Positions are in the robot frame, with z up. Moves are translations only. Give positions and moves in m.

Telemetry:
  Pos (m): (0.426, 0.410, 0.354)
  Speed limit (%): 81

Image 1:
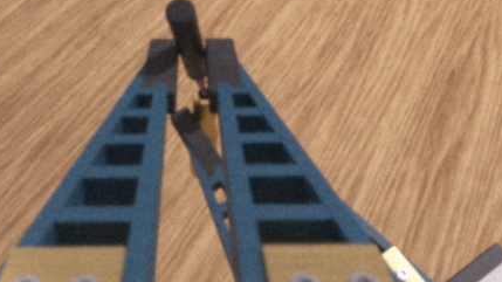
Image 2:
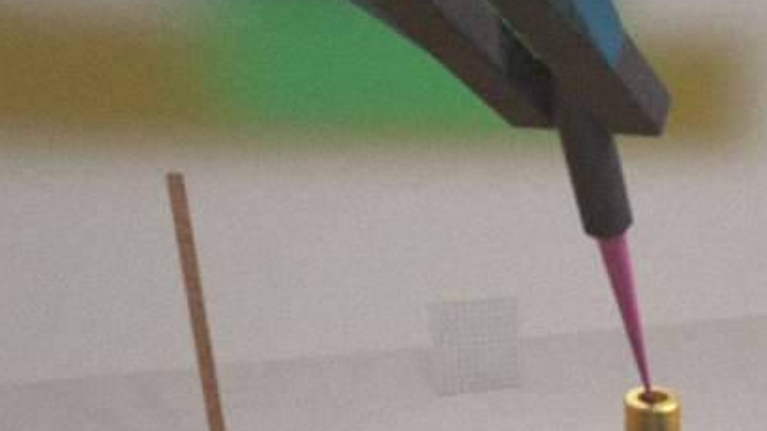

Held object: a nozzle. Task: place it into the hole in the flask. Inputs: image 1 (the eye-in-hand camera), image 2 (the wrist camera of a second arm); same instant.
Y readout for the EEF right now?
0.410 m
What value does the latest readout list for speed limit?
81%
